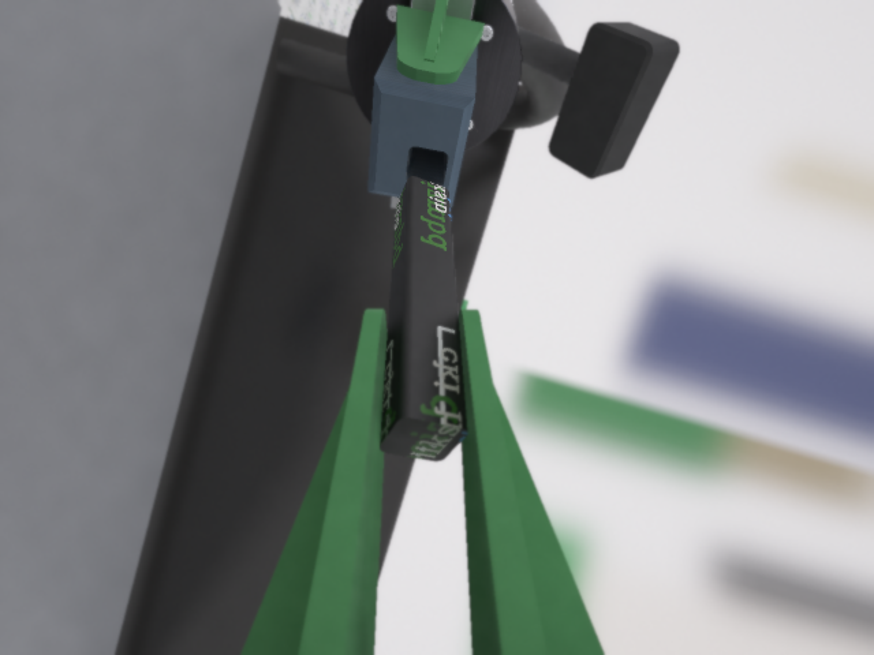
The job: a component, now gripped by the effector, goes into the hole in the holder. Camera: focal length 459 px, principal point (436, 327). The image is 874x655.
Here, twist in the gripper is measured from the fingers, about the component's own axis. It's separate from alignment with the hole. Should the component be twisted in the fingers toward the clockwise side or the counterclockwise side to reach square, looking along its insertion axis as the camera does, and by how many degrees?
the counterclockwise side, 22 degrees
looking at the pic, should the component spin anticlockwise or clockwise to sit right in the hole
anticlockwise
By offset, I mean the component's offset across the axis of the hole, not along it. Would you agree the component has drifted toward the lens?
Yes
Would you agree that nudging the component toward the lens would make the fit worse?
Yes
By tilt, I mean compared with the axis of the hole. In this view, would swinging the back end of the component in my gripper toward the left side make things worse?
No
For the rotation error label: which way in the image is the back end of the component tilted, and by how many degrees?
Right, 6°
